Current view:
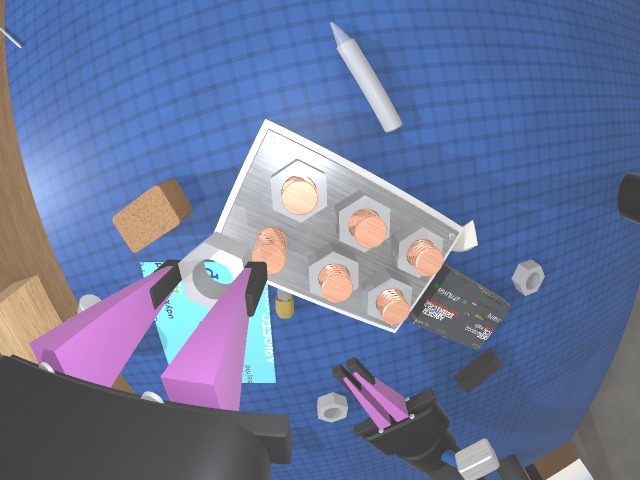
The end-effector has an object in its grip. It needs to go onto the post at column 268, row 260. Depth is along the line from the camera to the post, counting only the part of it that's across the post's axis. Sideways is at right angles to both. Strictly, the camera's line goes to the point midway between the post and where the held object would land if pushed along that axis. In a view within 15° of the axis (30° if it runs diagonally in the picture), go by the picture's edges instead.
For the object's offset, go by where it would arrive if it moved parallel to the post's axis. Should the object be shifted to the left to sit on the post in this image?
No
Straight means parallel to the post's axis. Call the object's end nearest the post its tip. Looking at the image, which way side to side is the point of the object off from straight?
Right
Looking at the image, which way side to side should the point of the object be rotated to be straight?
Left
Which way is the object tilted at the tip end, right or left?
Right
